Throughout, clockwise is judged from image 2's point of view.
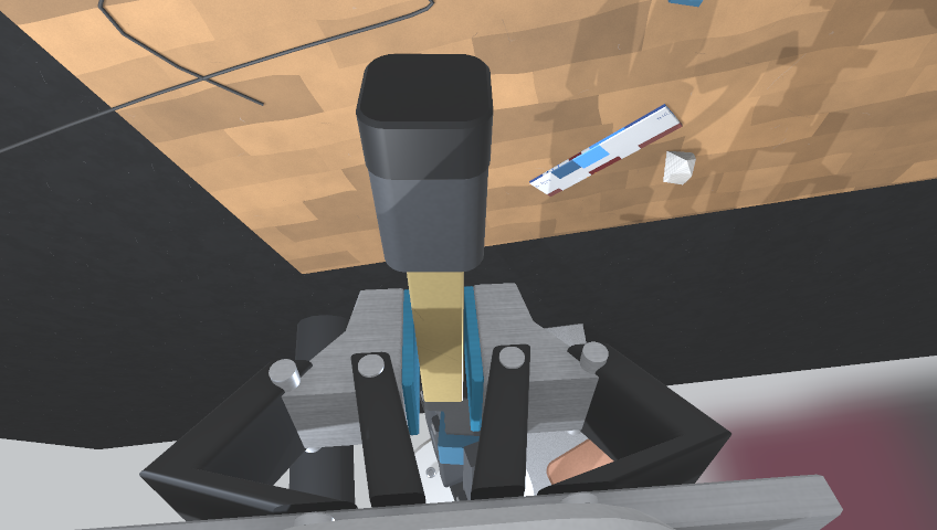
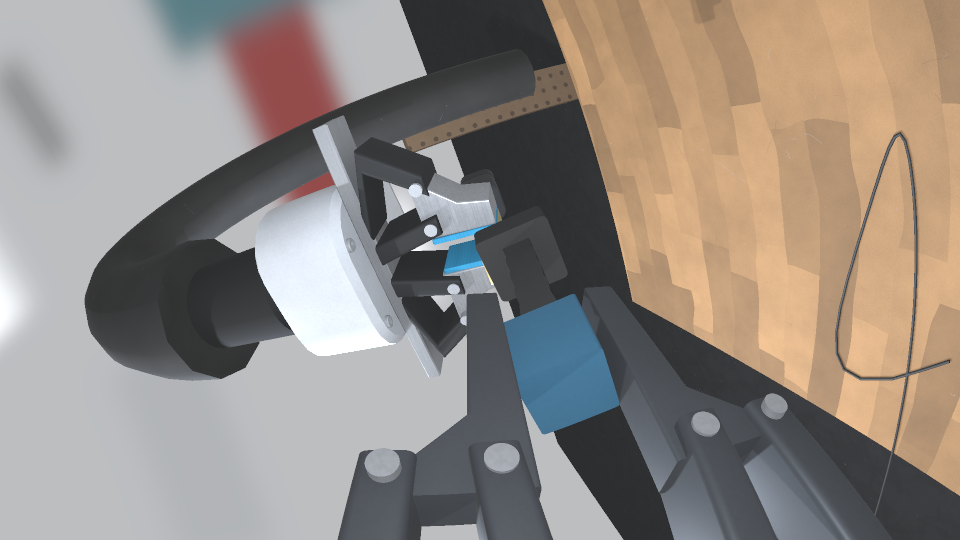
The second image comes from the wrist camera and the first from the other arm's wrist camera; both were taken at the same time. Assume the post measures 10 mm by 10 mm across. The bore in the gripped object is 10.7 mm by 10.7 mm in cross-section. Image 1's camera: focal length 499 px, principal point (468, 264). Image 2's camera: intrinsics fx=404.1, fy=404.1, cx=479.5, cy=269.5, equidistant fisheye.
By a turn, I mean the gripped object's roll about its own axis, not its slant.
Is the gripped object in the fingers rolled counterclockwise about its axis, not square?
yes
